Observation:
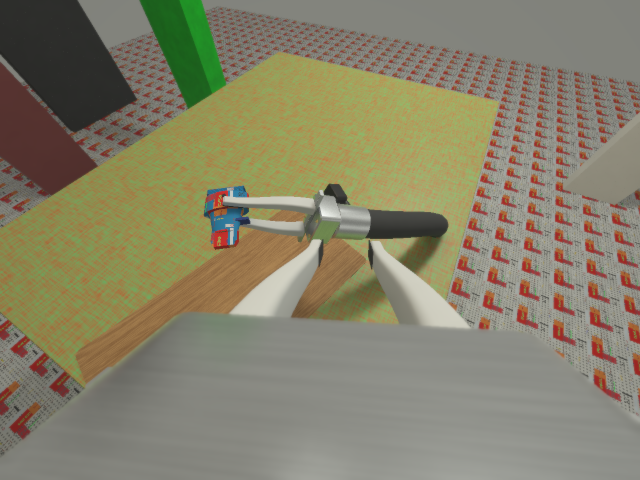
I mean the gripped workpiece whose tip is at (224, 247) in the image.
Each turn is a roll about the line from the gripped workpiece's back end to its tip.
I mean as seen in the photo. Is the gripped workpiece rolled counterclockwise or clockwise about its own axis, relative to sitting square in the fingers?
counterclockwise
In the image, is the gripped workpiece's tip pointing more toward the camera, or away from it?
toward
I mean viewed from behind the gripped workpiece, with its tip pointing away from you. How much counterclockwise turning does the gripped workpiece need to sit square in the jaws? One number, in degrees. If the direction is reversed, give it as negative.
21
